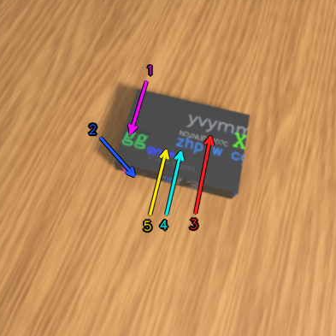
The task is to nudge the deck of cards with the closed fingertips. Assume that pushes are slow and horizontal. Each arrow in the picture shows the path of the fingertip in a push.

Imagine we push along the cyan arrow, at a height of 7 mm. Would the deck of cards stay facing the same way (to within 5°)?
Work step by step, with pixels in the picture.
The push goes from [166, 213] to [180, 152].
In the picture, it goes mostly up.
The center of mass is at [182, 142].
The push's line passes through the center of mass.
Pushing up, through the center of mass, slides it with almost no turn.
Answer: Yes.
